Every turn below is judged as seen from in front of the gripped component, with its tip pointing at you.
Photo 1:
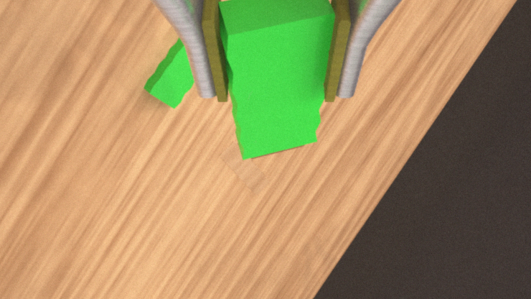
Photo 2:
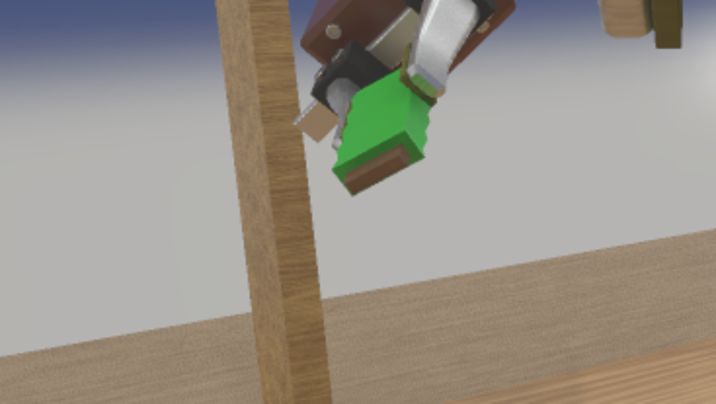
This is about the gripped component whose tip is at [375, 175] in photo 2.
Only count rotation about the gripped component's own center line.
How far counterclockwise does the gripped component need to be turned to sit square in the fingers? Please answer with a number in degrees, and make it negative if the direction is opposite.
16
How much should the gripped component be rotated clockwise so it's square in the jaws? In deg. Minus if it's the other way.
-16
